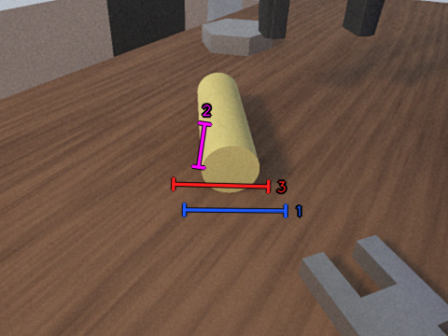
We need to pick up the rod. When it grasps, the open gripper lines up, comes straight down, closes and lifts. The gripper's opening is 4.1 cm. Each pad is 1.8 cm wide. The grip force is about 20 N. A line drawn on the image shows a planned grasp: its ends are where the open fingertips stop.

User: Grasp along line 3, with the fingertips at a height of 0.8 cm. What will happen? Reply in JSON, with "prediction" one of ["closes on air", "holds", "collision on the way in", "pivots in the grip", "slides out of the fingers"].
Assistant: {"prediction": "holds"}
